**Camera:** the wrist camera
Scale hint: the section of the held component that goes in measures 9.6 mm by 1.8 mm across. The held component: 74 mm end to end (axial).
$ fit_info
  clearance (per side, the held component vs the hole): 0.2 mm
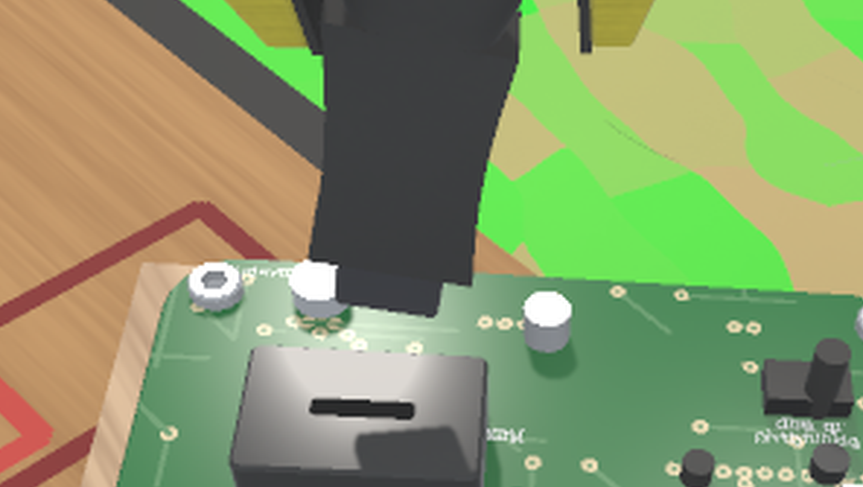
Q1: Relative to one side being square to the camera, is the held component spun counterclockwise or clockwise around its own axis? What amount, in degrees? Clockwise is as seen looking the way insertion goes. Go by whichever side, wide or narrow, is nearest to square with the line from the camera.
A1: counterclockwise, 1°
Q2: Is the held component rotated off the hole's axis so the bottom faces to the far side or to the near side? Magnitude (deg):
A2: far side, 3°
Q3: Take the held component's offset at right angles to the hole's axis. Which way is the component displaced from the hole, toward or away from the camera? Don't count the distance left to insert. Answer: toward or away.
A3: away
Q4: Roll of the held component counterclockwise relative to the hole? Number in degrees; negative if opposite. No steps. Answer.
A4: 1
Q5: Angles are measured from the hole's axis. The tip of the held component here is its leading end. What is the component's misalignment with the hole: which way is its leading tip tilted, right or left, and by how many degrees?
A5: Left, 9 degrees
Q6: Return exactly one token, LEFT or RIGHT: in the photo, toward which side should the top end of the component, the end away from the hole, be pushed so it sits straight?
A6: LEFT
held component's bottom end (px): (386,304)
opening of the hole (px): (362,408)
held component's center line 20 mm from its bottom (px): (408,138)
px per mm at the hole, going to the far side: 8.0
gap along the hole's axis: 8.8 mm
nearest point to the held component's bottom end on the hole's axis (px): (354,346)
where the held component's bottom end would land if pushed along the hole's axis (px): (392,367)
